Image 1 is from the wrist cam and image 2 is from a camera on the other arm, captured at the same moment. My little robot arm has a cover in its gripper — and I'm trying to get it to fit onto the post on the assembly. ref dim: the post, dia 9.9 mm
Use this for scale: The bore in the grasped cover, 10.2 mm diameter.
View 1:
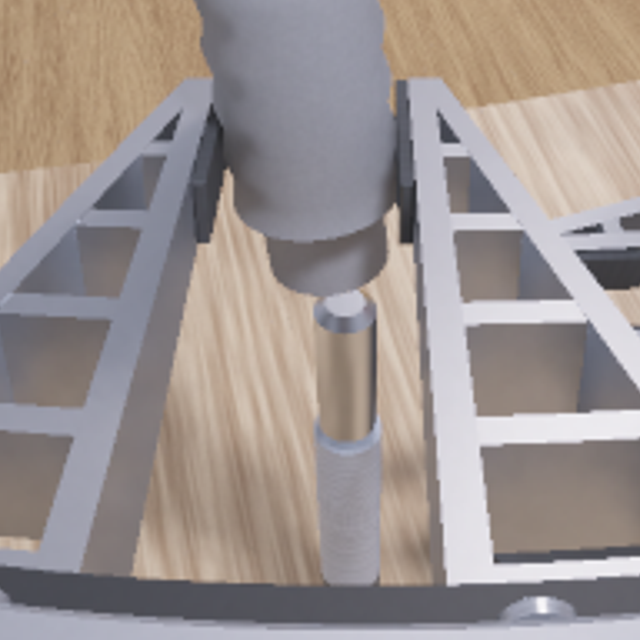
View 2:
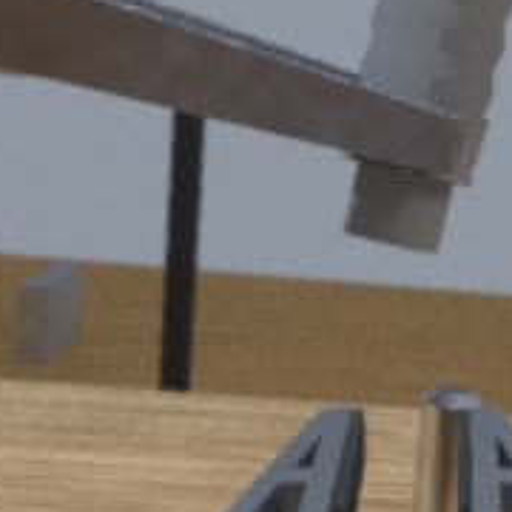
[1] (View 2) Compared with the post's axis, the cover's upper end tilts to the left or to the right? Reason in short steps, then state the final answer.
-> Leading end at (390, 242)
30 mm back along its center line: (432, 59)
If it were straight, that would be at (407, 54)
The difference has a component of 25.0 px to the right
At about 6.35 px/mm, that's 25.0 / 6.35 = 3.9 mm
Its upper end leans asin(3.9 / 30) = 7° that way, so its leading end points to the left
Answer: Right
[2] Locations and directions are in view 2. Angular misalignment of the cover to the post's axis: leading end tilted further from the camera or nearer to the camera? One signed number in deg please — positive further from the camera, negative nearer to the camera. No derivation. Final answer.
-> -5
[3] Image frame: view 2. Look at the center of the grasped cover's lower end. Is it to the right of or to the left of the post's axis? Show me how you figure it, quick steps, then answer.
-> Leading end at (390, 242), post at (453, 389)
Gap along the axis ≈ 22.6 mm
Pushed straight on, it lands at (378, 377)
Its miss has a component of 75.7 px to the left
Scale that way ≈ 6.13 px/mm
Offset = 75.7 / 6.13 = 12.3 mm
Answer: Left
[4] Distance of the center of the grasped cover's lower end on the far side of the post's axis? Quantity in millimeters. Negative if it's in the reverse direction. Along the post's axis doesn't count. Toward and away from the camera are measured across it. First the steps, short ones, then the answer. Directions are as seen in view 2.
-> View 2: leading end at (390, 242), post at (453, 389)
View 1: leading end at (329, 258), post at (345, 301)
Let g be the gap along the axis, d the offset away from view 2's camera, and s the offset to the right in view 2
s ≈ -12.4 mm
In view 2 it looks 22.6 mm out along the axis: 0.96 g + 0.27 d + 0.01 s = 22.6
In view 1 it looks -1.9 mm across the axis (right is positive): -0.99 d - 0.13 s = -1.9
Solving: g = 22.7 mm, d = 3.5 mm
Answer: 3.5
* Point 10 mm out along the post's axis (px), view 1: (344, 256)
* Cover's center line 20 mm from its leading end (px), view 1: (308, 132)
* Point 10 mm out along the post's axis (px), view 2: (459, 330)
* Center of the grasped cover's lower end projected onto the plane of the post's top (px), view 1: (333, 366)
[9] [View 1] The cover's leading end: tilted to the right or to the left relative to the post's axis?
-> Right
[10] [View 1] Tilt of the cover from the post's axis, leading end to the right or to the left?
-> Right
